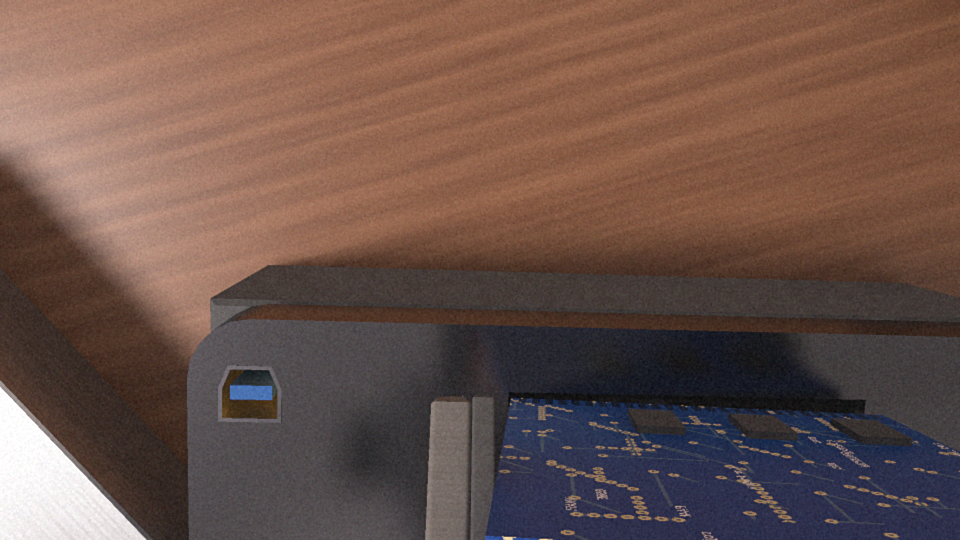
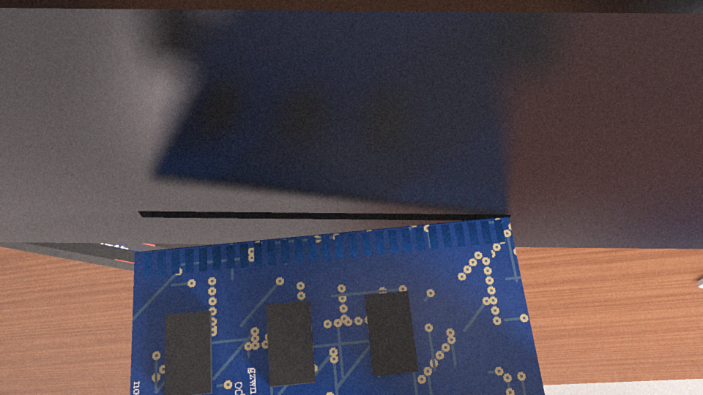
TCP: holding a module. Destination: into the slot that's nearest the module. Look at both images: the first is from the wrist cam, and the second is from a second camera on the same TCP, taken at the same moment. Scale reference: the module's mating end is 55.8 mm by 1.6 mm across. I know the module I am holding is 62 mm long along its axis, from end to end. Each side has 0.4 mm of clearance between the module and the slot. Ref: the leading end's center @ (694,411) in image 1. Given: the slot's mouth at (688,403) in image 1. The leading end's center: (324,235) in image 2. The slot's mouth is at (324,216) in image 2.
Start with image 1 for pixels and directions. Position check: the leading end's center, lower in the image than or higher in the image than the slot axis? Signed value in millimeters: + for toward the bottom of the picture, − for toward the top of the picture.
+0.3
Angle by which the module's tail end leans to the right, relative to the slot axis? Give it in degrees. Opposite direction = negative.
-6
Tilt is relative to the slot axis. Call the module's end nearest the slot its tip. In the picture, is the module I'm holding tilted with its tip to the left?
No
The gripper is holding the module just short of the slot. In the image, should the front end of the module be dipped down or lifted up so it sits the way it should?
up
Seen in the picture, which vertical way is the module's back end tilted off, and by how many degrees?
Up, 6°
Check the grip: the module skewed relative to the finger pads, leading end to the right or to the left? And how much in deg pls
6° right
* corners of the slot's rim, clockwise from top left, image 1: (509,392), (865,399), (863,414), (508,406)
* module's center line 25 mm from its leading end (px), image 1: (732,451)
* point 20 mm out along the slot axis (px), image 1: (731,447)
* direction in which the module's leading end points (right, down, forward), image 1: [0.06, -0.03, 1.00]
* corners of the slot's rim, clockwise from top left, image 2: (138,211), (510,214), (507,221), (143,217)
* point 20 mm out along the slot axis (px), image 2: (319,347)
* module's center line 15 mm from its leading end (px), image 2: (332,336)
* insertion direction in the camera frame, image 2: [0.01, -0.89, 0.46]
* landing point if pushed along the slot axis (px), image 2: (325,215)
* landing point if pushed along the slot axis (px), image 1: (688,404)
